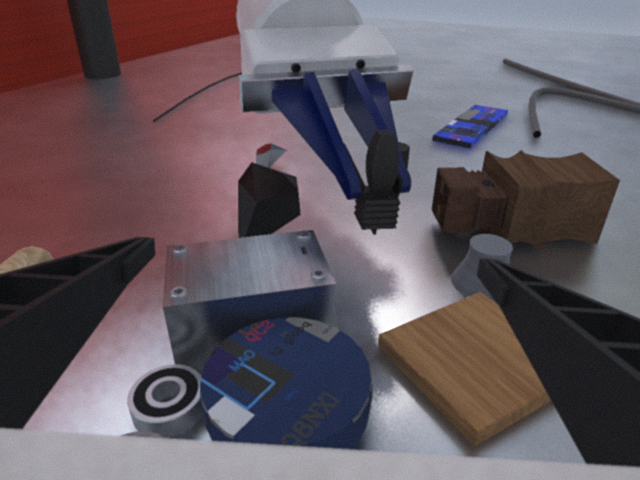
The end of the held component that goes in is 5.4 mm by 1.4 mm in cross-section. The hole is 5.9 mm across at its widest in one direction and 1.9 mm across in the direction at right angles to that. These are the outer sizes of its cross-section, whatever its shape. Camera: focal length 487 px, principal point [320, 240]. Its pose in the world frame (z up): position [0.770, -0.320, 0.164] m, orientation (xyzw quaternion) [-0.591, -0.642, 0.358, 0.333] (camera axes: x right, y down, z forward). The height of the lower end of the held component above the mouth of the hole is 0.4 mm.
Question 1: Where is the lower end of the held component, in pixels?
[373, 231]
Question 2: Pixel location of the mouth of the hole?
[303, 250]
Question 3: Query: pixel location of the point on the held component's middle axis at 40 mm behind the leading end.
[384, 144]
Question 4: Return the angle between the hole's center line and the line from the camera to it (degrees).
57.2 degrees
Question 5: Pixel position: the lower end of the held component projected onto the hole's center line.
[303, 249]
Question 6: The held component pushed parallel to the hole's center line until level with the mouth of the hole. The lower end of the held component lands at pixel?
[373, 232]
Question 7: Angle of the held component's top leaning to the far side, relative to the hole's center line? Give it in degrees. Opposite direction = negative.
1.0
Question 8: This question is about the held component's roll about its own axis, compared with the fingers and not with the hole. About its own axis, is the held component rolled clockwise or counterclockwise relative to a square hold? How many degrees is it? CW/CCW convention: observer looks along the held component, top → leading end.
Can't tell exactly from this view: somewhere between 34.0 degrees clockwise and 1.0 degrees clockwise. I'd look again from closer, or from another side.
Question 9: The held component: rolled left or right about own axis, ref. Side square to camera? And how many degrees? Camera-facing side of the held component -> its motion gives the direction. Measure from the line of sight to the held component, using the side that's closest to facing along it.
Hard to tell from this view: probably between 10.0 degrees left and 23.0 degrees right. A closer look or another angle would help.
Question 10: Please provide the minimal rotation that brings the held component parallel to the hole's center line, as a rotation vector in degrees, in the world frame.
[3, 1, 0]
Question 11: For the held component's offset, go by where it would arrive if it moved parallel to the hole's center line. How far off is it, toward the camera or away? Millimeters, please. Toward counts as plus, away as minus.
-16 mm
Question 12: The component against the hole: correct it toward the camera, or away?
toward the camera
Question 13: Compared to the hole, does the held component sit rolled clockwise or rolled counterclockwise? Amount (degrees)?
Hard to tell from this view: probably between 28.0 degrees clockwise and 5.0 degrees counterclockwise. A closer look or another angle would help.
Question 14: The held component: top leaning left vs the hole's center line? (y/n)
No
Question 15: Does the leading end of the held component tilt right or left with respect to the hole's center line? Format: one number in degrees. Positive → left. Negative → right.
2.7
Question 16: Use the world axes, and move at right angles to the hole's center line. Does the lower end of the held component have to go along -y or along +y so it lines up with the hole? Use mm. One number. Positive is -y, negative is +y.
29
